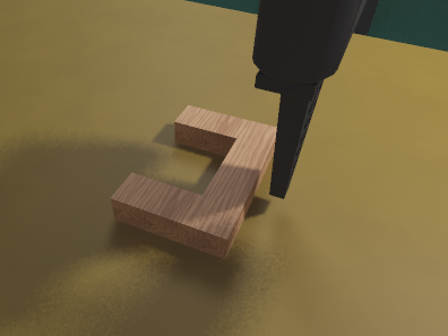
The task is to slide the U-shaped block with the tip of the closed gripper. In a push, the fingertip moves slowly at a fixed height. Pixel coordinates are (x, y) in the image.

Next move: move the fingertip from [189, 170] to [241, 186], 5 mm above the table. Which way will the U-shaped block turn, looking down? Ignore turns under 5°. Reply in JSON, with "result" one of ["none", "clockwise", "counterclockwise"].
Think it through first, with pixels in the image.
In the image, it goes mostly right.
The center of mass is at [213, 173]. Projected to the push's height, it's at [213, 178].
The push's line passes through the center of mass.
Pushing right, through the center of mass, slides it with almost no turn.
Answer: {"result": "none"}
